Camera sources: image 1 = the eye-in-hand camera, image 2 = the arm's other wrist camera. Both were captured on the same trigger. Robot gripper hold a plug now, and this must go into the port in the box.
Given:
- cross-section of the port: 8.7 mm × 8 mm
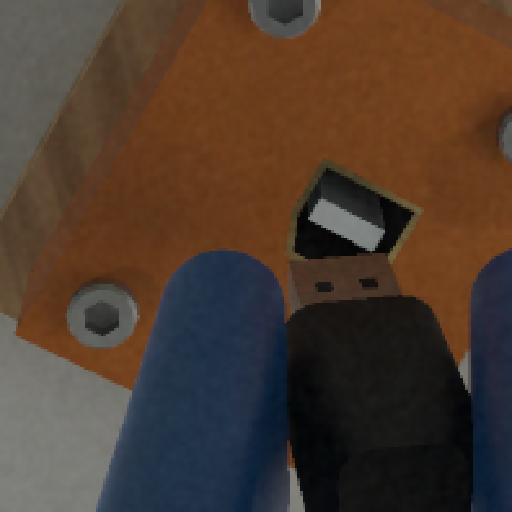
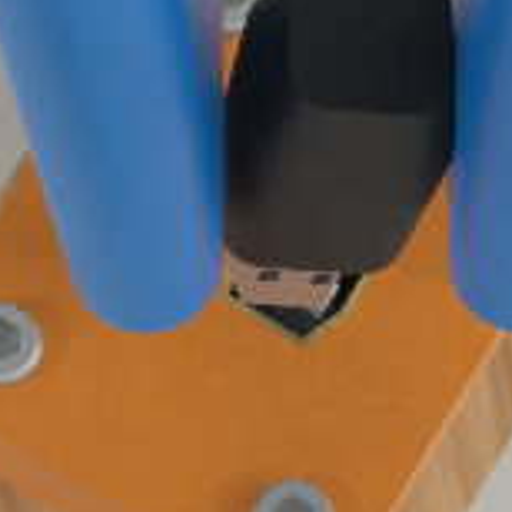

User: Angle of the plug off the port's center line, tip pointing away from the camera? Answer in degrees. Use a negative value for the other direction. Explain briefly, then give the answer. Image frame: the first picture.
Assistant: If it were straight, the plug would be seen about 24° from end-on
It's seen about 26° from end-on
Its back end leans 26 - 24 = 2° away from the camera, so its tip points towards the camera
So: -2

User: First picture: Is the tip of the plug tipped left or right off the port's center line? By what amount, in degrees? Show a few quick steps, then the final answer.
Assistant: Tip at [337, 297]
30 mm back along its center line: [398, 487]
If it were straight, that would be at [360, 480]
The difference has a component of 37.6 px right
At about 14.94 px/mm, that's 37.6 / 14.94 = 2.5 mm
Its back end leans asin(2.5 / 30) = 5° that way, so its tip points left
So: 5° left

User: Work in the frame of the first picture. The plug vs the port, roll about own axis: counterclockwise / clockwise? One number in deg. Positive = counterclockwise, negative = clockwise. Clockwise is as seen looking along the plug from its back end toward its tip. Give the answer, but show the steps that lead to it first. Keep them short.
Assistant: Across its tip, its midline runs from [288, 301] to [385, 293]
Matched to the port, that would run from [295, 277] to [379, 316]
So it's rolled about 31° counterclockwise
So: 31

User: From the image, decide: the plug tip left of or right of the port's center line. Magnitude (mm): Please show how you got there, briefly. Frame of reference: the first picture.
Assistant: Tip at [337, 297], port at [347, 228]
Gap along the axis ≈ 8.9 mm
Pushed straight in, it lands at [332, 254]
Its miss has a component of 18.5 px left
Scale that way ≈ 11.69 px/mm
Offset = 18.5 / 11.69 = 1.6 mm
So: 1.6 mm left

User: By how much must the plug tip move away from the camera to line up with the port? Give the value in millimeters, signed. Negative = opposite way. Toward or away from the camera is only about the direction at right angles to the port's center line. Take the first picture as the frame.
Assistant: -2.2
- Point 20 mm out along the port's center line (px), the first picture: [361, 327]
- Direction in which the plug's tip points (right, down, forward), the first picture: [-0.20, -0.23, 0.95]
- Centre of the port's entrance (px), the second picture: [294, 271]
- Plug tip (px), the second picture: [282, 254]
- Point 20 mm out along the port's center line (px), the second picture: [314, 151]
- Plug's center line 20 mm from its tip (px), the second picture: [332, 131]
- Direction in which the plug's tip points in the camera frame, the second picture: [-0.17, 0.11, 0.98]
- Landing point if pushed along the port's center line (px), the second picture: [275, 302]

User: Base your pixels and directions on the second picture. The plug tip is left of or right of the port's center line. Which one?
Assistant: Left

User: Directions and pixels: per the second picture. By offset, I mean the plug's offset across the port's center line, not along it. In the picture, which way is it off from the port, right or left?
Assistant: left
